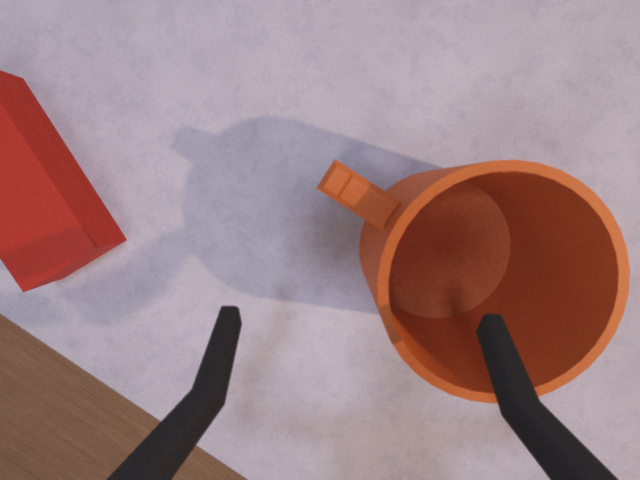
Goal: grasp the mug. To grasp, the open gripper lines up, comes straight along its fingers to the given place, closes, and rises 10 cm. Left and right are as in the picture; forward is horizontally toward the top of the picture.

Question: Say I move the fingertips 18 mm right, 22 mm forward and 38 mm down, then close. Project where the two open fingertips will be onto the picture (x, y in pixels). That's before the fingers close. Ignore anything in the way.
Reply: (308, 228) and (495, 233)

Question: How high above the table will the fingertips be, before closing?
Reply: 56 mm

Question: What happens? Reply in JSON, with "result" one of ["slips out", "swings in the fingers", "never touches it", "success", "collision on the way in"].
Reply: {"result": "success"}
